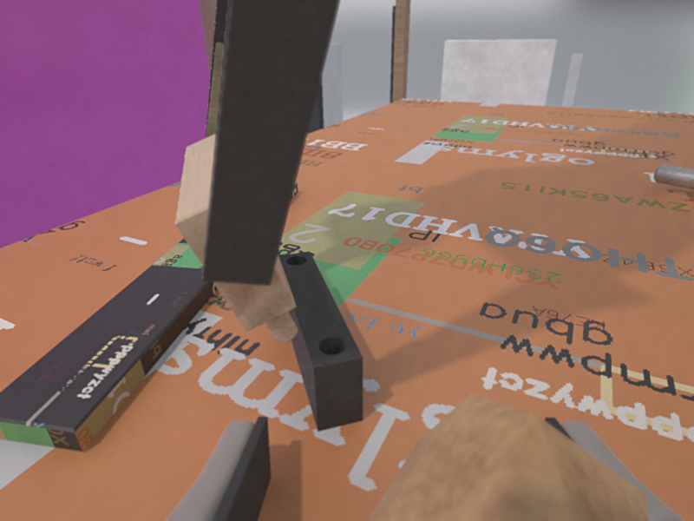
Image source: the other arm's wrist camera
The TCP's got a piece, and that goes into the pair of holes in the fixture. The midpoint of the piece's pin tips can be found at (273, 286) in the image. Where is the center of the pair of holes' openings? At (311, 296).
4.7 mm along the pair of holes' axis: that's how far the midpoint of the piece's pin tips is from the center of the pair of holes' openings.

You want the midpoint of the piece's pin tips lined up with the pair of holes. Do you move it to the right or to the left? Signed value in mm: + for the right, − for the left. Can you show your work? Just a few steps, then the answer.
Leading end at (273, 286), pair of holes at (311, 296)
Gap along the axis ≈ 4.7 mm
Pushed straight in, it lands at (275, 302)
Its miss has a component of 36.7 px to the left
Scale that way ≈ 3.76 px/mm
Offset = 36.7 / 3.76 = 9.8 mm
So: 9.8
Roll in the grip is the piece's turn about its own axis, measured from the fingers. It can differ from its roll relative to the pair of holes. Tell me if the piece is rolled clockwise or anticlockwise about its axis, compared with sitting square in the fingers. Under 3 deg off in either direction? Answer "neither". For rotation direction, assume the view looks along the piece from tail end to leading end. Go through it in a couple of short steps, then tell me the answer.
Across its leading end, its midline runs from (264, 291) to (282, 282)
Square in the fingers, that would run from (264, 291) to (282, 282)
So it's rolled about 0°
So: neither
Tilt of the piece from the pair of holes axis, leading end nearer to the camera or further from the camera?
further
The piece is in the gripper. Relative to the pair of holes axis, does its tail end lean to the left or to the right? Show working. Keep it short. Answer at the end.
Leading end at (273, 286)
30 mm back along its center line: (215, 186)
If it were straight, that would be at (261, 174)
The difference has a component of 46.3 px to the left
At about 4.49 px/mm, that's 46.3 / 4.49 = 10.3 mm
Its tail end leans asin(10.3 / 30) = 20° that way, so its leading end points to the right
So: left
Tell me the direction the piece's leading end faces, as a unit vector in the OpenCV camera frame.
[0.35, 0.79, 0.51]
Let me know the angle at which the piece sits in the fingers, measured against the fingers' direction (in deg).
35
